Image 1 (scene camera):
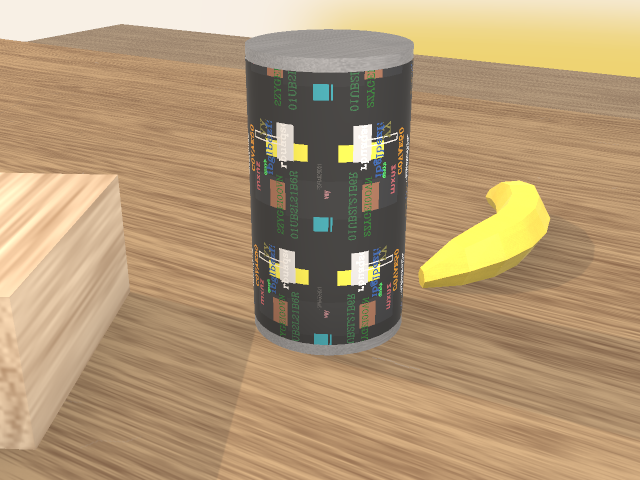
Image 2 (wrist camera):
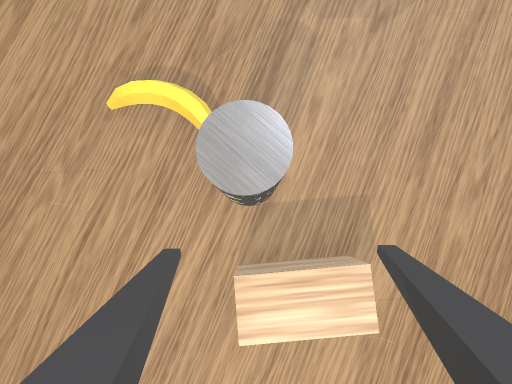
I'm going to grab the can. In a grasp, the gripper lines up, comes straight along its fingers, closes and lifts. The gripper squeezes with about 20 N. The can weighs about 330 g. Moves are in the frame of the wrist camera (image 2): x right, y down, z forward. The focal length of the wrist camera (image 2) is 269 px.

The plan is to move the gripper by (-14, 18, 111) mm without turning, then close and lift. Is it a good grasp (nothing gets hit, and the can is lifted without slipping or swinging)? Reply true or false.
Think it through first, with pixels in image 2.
Open fingertips: (200, 243) and (300, 241)
Their height above the table: 71 mm
Way in: clear.
Between the pads: nothing. They close 38 mm to the side of it.
Answer: false

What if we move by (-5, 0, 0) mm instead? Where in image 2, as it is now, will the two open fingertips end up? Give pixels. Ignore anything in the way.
(169, 251) and (365, 248)

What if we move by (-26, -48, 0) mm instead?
(119, 137) and (315, 135)

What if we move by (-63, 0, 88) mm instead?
(130, 225) and (240, 223)

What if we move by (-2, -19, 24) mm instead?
(190, 203) and (353, 200)
